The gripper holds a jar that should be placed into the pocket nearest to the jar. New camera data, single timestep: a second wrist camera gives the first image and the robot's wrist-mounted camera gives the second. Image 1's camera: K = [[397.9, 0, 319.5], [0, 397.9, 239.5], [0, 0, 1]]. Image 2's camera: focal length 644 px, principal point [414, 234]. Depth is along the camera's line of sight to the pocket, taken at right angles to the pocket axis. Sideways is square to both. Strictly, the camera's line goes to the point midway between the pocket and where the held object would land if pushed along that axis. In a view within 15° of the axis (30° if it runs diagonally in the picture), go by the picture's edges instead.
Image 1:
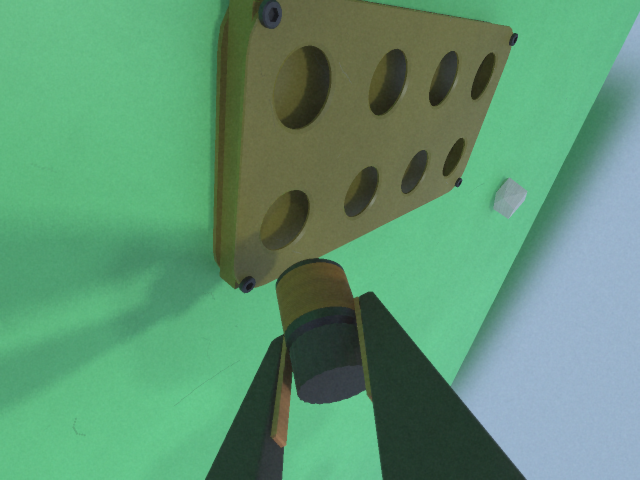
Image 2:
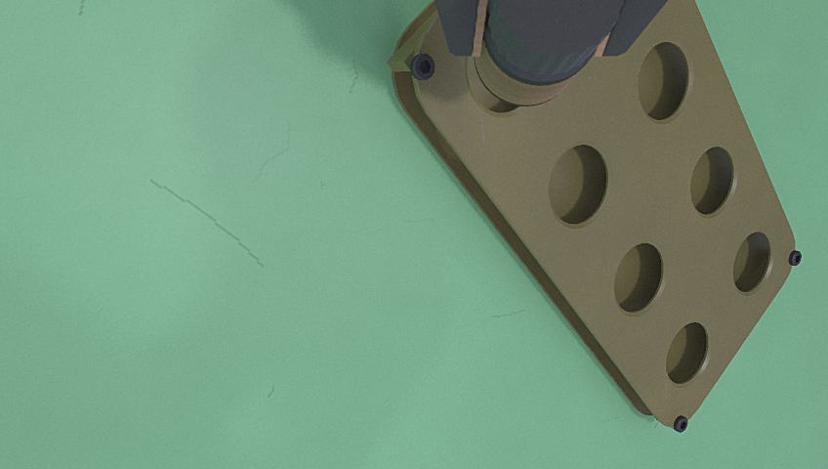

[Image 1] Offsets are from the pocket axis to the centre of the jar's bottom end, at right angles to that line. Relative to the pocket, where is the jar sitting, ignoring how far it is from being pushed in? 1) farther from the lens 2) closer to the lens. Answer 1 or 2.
2

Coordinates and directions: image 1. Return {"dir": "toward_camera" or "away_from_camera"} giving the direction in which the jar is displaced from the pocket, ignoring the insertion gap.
{"dir": "toward_camera"}

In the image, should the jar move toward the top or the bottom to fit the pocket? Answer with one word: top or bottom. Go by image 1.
top

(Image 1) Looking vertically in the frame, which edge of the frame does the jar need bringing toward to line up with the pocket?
The top edge

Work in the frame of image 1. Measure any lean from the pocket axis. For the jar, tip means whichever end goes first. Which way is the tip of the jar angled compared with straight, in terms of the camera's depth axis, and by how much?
Away from the camera, 18°

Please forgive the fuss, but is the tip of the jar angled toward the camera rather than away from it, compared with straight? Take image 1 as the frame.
No

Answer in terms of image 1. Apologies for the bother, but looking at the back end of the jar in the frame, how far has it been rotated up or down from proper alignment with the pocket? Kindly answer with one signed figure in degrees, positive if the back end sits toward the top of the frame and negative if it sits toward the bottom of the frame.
-30°

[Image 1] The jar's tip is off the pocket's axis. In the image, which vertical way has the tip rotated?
Up
